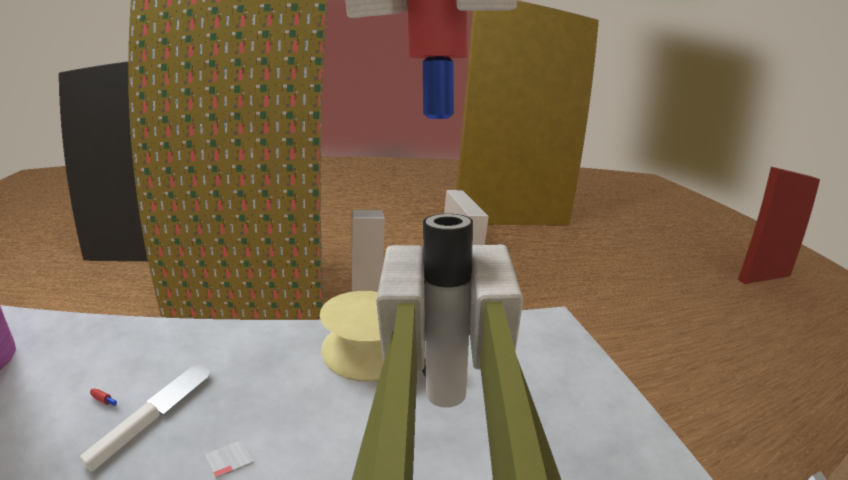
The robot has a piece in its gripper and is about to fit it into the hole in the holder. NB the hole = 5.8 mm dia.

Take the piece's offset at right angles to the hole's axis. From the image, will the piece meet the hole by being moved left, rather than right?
No

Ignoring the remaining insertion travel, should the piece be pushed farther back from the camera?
Yes.
